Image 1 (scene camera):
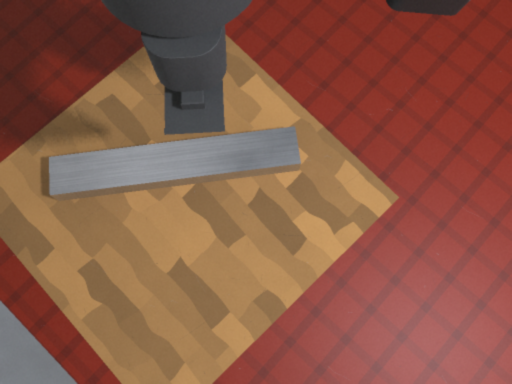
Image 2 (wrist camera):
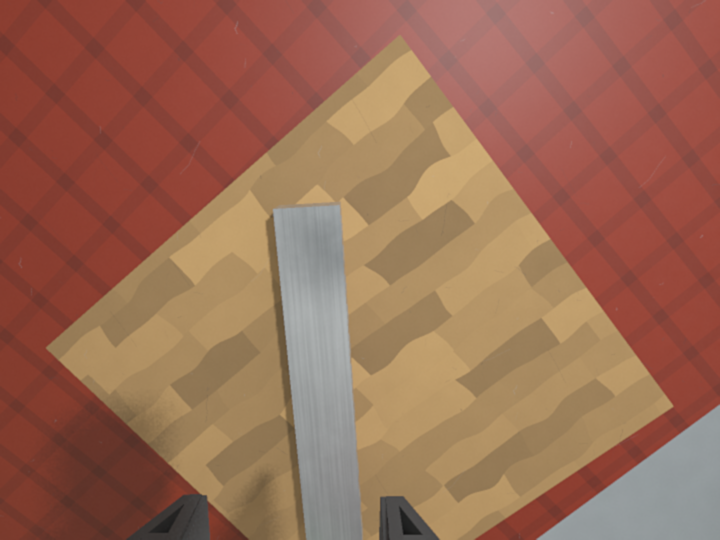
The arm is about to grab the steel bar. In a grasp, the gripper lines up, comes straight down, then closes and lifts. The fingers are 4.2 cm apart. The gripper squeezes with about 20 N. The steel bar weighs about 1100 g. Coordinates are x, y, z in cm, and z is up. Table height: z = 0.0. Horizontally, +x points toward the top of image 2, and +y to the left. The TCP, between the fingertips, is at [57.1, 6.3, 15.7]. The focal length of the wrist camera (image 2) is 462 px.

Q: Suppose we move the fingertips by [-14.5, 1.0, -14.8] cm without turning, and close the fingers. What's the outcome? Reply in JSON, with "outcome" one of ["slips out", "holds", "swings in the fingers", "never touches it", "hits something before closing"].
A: {"outcome": "hits something before closing"}

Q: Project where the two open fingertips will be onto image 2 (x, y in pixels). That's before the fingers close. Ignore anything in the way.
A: [283, 535] and [350, 536]

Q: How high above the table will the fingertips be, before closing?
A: 0.9 cm
